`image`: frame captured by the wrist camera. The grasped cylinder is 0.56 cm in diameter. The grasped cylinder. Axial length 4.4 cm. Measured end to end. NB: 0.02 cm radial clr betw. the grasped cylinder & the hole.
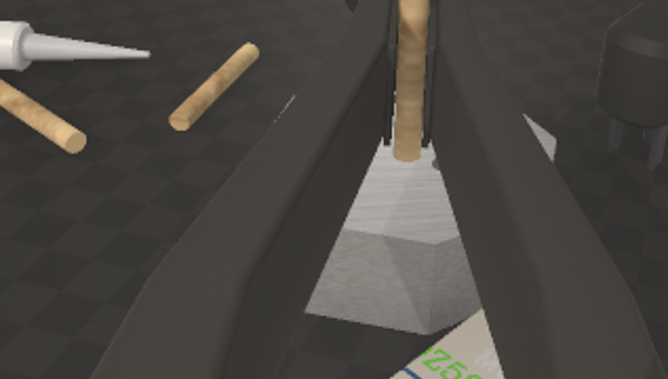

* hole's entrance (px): (445, 164)
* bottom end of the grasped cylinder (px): (406, 154)
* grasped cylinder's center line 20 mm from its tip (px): (411, 67)
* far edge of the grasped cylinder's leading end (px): (407, 148)
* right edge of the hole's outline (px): (458, 164)
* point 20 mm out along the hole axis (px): (451, 84)
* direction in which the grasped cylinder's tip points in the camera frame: [-0.09, 0.92, 0.39]
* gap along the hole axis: 8 mm
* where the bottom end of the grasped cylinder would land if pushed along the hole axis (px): (405, 187)
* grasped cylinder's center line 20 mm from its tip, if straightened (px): (412, 69)
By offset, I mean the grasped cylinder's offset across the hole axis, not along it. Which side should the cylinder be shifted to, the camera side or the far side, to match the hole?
The far side, 10 mm.
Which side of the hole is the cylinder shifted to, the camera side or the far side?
The camera side, 10 mm.
